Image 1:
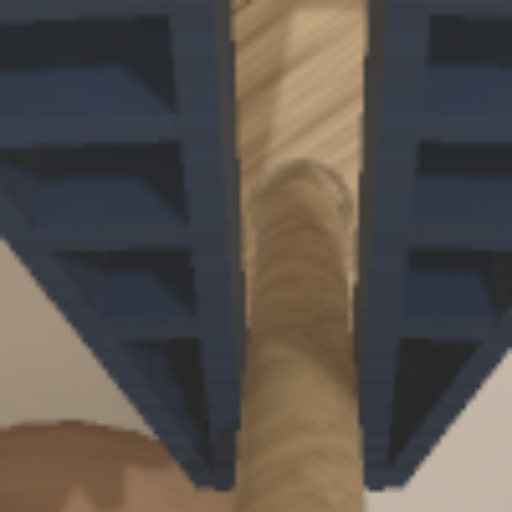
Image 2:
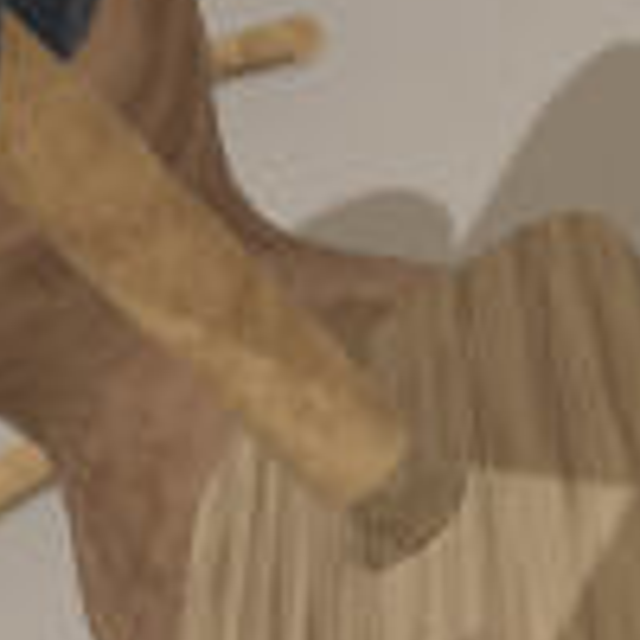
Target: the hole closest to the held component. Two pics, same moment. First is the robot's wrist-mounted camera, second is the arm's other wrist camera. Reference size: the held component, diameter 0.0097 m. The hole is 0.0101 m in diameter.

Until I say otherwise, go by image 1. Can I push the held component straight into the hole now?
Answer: Yes. It's lined up and straight, so guide it straight in.
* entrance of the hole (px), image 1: (300, 208)
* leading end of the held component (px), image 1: (300, 221)
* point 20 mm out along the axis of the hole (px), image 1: (300, 261)
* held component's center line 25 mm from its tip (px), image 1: (300, 294)
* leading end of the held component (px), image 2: (362, 461)
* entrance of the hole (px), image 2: (406, 510)
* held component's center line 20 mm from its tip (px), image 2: (190, 285)
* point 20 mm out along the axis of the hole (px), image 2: (241, 339)
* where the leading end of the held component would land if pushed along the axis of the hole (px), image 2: (408, 509)
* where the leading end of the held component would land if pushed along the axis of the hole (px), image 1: (300, 206)
